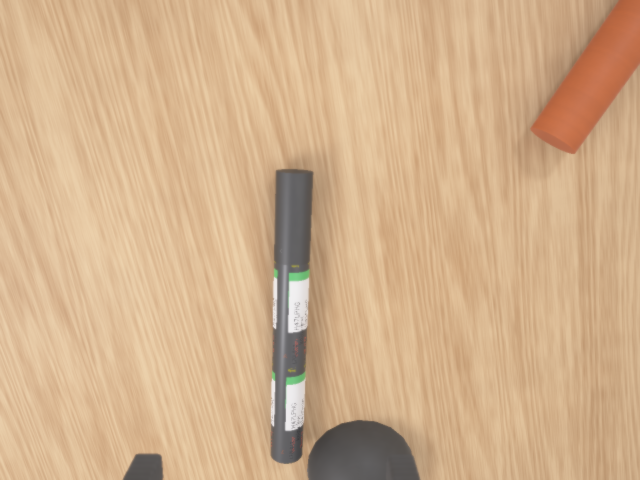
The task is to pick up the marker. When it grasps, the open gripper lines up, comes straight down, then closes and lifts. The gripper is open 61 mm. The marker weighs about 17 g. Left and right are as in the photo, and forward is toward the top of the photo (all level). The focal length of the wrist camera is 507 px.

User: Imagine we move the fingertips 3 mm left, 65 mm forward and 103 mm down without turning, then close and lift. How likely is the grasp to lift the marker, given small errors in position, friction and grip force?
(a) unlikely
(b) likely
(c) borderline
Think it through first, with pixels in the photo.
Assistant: Open fingertips: (213, 178) and (352, 180)
Their height above the table: 4 mm
Way in: clear.
The fingers overlap it by 12 mm from their tips.
Width at the pads: 15 mm
Once gripped, the pads press on it head-on.
Weight: about 17 g
Center of mass: (290, 321), 66 mm horizontally from the middle of where it's gripped
The pads can hold that.
Answer: b

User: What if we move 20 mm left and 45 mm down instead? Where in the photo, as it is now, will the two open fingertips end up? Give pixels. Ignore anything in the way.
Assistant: (143, 381) and (313, 382)

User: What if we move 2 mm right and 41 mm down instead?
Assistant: (203, 387) and (376, 387)
